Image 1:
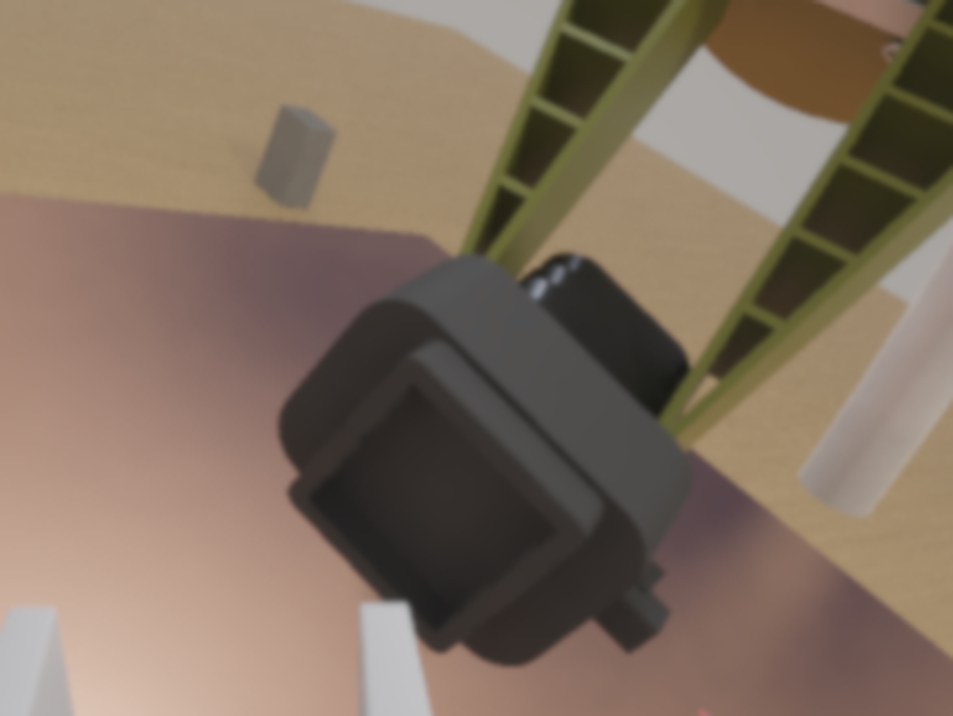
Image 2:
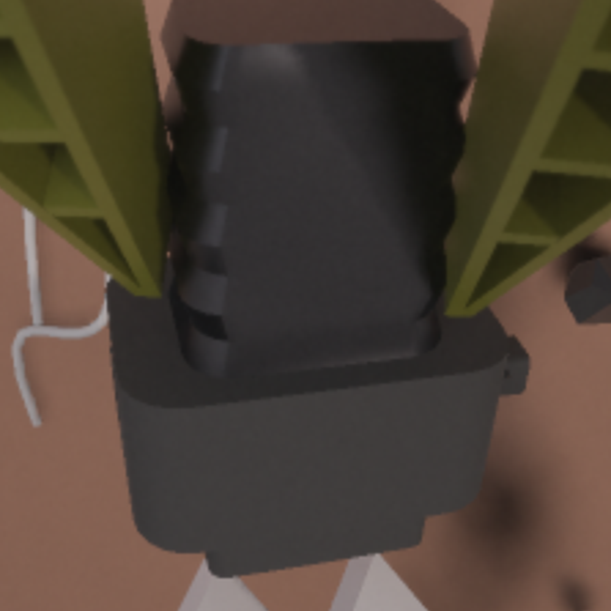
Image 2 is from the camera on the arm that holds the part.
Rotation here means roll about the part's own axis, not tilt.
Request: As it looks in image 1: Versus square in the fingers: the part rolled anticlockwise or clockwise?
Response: Clockwise
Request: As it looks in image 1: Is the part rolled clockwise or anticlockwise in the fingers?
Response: Clockwise
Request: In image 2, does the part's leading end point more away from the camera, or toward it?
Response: Away
